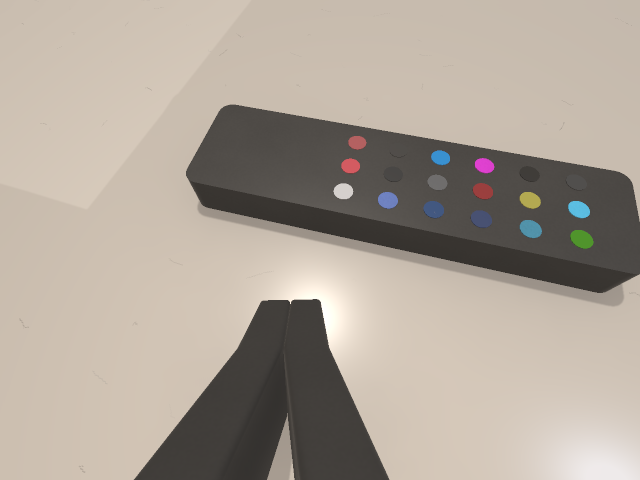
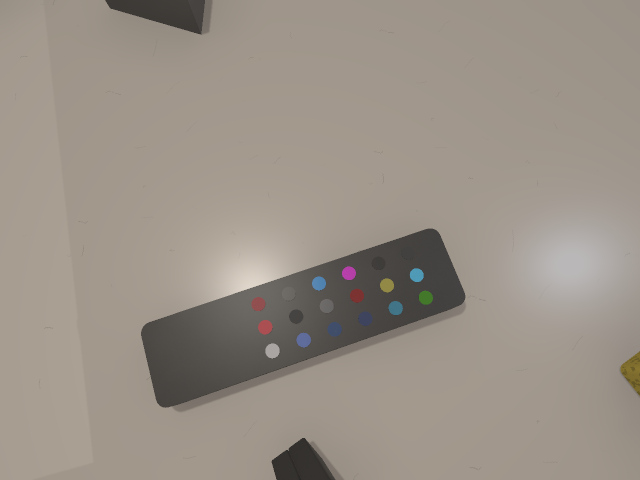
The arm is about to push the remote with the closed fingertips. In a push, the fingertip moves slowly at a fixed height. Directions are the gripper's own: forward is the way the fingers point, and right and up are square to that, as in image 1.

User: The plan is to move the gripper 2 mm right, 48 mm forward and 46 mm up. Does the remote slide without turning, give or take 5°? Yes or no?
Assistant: No

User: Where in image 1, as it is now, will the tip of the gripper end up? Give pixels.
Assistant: (299, 166)

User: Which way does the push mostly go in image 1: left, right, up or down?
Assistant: up

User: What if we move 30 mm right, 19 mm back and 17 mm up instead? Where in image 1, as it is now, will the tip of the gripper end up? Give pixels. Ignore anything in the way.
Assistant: (406, 312)

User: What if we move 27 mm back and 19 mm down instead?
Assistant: (288, 457)

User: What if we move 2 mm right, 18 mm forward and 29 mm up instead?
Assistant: (297, 227)
